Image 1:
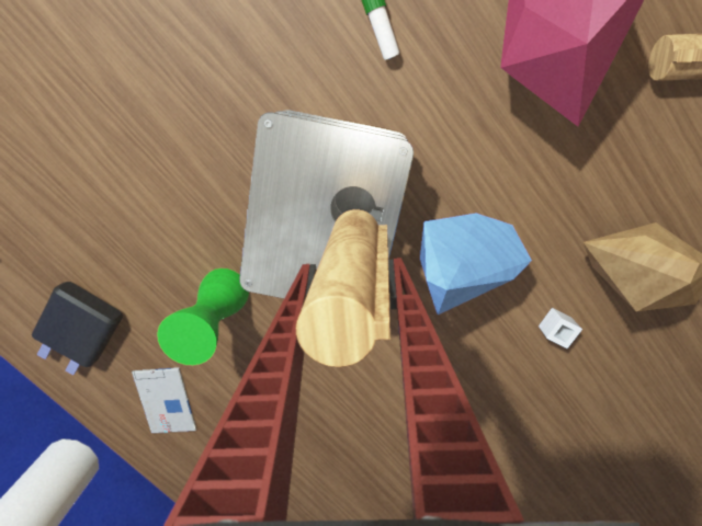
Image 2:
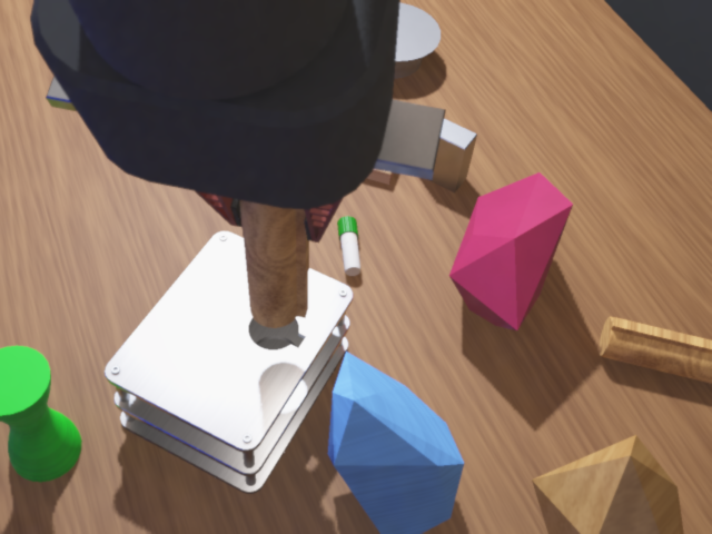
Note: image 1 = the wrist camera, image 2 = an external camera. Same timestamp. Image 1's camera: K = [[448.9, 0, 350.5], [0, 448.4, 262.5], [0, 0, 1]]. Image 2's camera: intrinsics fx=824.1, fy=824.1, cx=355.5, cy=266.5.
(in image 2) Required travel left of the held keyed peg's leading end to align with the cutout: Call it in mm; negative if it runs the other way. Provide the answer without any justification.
0.8
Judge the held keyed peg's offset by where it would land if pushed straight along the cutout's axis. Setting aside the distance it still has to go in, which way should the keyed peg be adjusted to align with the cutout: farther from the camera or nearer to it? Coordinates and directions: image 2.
Farther
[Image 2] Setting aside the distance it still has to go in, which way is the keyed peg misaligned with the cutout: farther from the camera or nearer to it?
Nearer
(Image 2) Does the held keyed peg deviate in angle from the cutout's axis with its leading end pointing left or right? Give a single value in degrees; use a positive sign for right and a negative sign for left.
1
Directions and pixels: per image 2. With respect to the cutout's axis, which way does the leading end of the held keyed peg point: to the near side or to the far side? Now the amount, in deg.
0 degrees
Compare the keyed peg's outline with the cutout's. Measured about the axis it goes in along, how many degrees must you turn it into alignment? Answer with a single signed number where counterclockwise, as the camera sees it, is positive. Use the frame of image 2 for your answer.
-16 degrees
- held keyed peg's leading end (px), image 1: (356, 232)
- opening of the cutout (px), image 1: (353, 209)
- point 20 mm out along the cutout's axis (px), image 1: (351, 218)
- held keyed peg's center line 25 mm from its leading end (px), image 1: (353, 249)
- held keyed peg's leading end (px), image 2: (274, 307)
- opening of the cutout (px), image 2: (273, 328)
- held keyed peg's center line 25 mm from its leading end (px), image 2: (273, 273)
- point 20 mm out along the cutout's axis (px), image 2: (273, 304)
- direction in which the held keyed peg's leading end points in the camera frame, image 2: [-0.05, 0.61, 0.79]
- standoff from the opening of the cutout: 25.6 mm
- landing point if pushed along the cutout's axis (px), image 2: (275, 338)
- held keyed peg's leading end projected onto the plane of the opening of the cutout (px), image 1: (358, 218)
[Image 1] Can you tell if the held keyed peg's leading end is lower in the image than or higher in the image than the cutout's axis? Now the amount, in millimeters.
5.1 mm lower
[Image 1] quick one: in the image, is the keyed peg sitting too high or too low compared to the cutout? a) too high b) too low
b
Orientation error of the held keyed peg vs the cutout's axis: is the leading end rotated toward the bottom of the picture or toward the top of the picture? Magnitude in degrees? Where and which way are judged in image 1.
0 degrees
